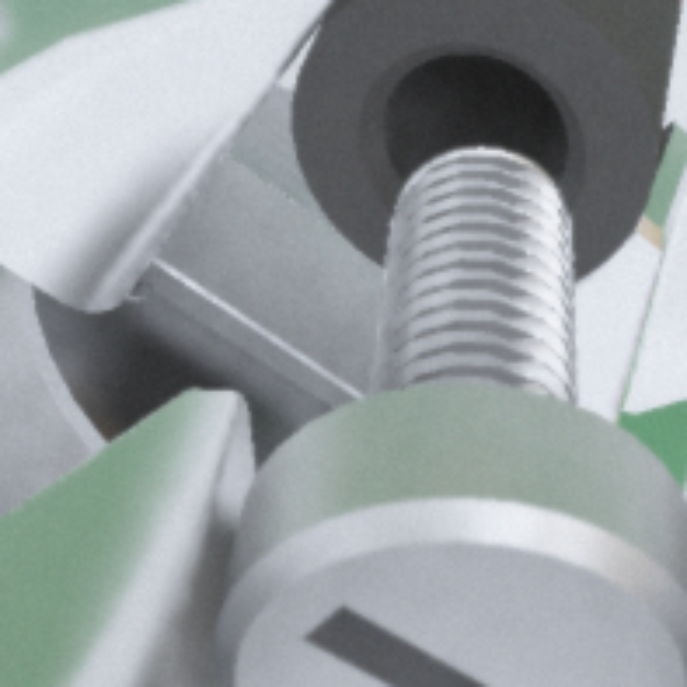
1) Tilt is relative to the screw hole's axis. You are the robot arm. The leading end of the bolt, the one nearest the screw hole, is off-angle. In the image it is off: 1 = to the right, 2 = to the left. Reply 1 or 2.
2
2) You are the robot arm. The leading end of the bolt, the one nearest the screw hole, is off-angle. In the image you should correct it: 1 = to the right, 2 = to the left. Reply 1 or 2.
1
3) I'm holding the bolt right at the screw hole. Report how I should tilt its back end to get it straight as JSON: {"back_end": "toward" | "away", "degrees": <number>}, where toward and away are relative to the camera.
{"back_end": "away", "degrees": 6}
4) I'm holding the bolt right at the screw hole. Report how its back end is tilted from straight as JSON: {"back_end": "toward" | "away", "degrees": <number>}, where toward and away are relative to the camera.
{"back_end": "toward", "degrees": 6}
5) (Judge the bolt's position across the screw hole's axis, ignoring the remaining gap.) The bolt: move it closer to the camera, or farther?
Closer
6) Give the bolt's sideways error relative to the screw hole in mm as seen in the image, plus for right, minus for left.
+3 mm
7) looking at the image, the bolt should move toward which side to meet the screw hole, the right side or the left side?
the left side
